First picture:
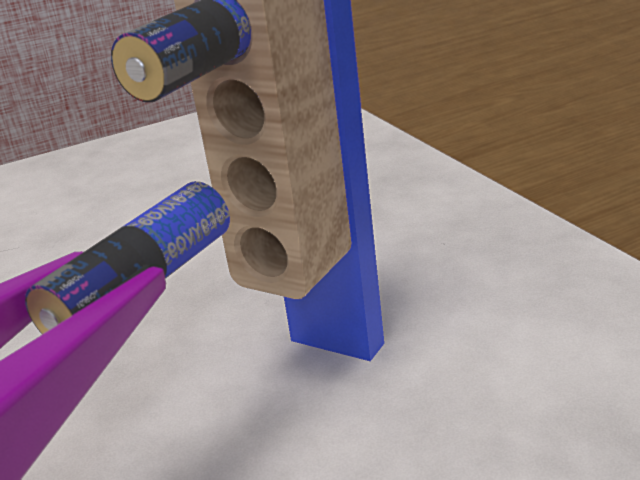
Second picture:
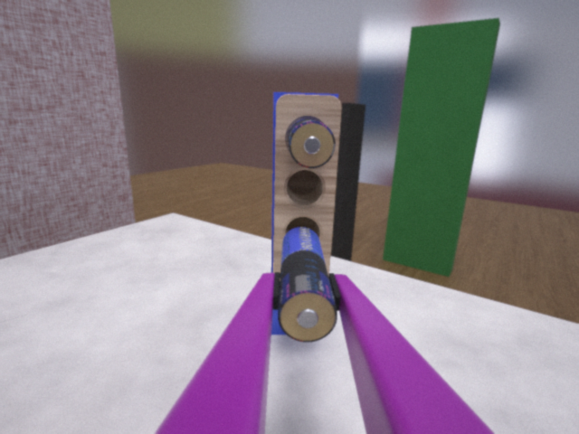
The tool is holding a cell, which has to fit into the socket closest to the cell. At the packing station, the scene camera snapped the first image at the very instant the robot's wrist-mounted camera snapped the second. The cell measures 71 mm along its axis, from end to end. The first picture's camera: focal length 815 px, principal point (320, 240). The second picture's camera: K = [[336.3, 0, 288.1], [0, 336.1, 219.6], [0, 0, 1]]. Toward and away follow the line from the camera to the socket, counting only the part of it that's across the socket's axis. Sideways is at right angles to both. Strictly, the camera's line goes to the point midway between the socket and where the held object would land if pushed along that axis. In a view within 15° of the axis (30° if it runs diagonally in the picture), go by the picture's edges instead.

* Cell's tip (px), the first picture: (205, 208)
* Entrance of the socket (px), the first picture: (249, 186)
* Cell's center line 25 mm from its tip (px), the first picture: (157, 243)
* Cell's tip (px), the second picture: (301, 245)
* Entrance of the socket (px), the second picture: (302, 234)
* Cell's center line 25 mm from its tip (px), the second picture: (302, 264)
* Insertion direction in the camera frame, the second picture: [0.00, -0.30, 0.95]
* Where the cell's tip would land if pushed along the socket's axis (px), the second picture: (299, 231)
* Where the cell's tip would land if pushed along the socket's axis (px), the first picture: (243, 180)
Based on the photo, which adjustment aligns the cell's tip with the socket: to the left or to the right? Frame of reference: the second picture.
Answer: Right
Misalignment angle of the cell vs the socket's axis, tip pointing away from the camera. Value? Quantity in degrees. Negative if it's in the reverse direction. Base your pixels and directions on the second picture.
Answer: +1
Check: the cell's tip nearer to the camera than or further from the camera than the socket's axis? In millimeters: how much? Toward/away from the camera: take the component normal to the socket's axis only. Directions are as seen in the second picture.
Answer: 2 mm nearer
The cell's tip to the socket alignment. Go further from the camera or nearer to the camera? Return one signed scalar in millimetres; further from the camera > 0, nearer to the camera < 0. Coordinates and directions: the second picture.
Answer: +2
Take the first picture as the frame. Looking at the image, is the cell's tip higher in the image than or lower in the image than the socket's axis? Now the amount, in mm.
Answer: 3 mm higher
